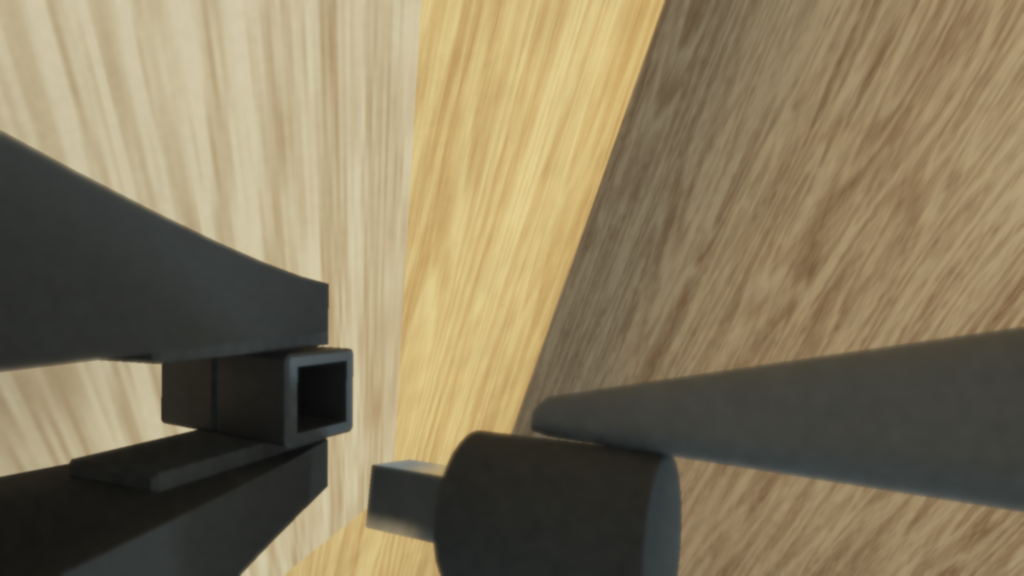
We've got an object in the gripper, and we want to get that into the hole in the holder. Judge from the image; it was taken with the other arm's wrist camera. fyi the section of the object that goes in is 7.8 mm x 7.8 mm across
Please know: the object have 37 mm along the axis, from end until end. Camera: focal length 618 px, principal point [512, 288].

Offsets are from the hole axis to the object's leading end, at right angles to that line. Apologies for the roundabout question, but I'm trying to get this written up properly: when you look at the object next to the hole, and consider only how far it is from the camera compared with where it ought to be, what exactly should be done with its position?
Move it closer to the camera
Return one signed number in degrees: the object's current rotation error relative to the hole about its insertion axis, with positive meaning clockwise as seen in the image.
9
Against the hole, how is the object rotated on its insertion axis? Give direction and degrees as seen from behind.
Clockwise 9°
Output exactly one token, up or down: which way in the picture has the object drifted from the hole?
down
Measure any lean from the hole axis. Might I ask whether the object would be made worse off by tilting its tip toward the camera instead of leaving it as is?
Yes
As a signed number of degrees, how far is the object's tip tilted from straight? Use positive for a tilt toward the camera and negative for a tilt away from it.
+3°
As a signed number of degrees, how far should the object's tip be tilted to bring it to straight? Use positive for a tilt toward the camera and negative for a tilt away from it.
-3°
